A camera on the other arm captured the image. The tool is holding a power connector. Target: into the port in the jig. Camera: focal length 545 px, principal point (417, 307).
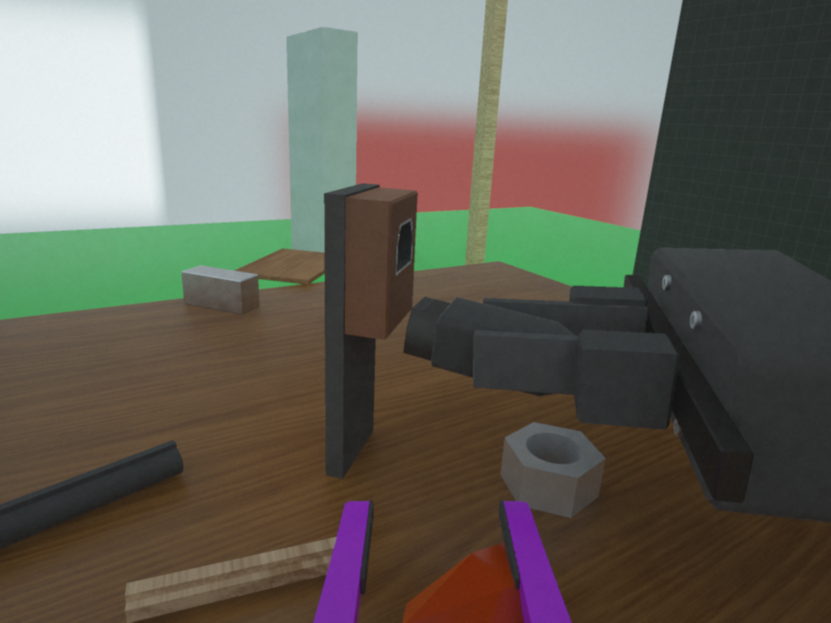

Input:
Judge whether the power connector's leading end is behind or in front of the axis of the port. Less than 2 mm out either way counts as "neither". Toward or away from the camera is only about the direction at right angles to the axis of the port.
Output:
In front
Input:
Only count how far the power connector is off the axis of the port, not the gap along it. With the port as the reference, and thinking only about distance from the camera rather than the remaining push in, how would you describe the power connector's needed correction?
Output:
Further from the camera
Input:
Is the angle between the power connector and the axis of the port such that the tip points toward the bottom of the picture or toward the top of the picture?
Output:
Up
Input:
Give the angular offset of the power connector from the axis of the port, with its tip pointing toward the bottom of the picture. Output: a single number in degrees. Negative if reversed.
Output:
-7
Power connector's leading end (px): (414, 322)
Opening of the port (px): (404, 245)
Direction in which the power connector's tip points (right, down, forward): [-0.94, -0.24, 0.25]
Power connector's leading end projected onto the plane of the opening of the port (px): (388, 319)
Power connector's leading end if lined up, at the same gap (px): (430, 247)
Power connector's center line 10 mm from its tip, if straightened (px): (444, 326)
